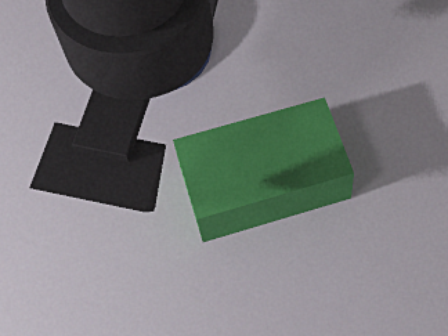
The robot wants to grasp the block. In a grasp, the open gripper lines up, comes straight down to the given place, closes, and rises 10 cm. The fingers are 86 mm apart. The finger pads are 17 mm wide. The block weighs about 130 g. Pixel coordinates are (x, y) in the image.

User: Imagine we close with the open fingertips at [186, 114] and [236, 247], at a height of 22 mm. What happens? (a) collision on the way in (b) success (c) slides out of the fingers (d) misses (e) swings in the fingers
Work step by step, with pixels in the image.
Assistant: Way in: clear.
The fingers overlap it by 11 mm from their tips.
Width at the pads: 50 mm
Once gripped, the pads press on it head-on.
Weight: about 130 g
Center of mass: [263, 169], 30 mm horizontally from the middle of where it's gripped
The pads can hold that.
Answer: b
